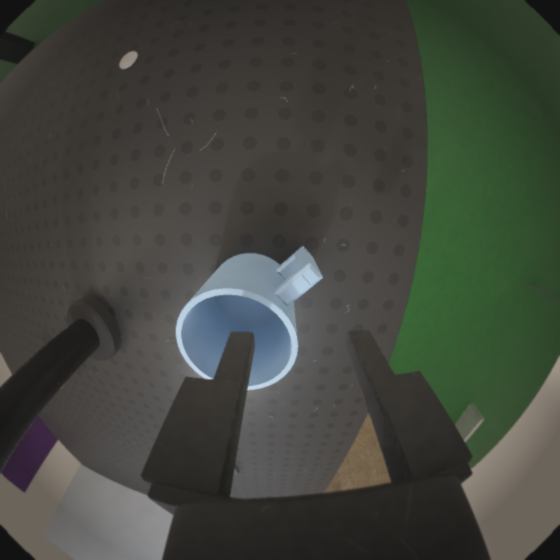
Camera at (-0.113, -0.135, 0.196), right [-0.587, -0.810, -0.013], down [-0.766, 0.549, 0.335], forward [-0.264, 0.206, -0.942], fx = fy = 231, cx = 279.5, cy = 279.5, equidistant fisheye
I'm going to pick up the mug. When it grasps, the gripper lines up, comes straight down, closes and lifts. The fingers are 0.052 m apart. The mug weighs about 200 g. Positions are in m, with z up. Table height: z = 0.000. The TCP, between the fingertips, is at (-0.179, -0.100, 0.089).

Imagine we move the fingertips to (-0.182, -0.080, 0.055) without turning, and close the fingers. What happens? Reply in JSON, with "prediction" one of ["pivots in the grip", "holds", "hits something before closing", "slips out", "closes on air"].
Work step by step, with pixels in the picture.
Open fingertips: (241, 330) and (313, 330)
Their height above the table: 0.055 m
Way in: clear.
The fingers overlap it by 0.028 m from their tips.
Width at the pads: 0.004 m
Once gripped, the pads press on it head-on.
Weight: about 200 g
Center of mass: (251, 306), 0.033 m horizontally from the middle of where it's gripped
The pads can hold that.
Answer: {"prediction": "holds"}

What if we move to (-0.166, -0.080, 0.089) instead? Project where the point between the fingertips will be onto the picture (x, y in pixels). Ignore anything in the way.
(259, 342)

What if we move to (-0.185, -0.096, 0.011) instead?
(294, 296)

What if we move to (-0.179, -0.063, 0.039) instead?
(257, 327)

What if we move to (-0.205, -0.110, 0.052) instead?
(327, 328)
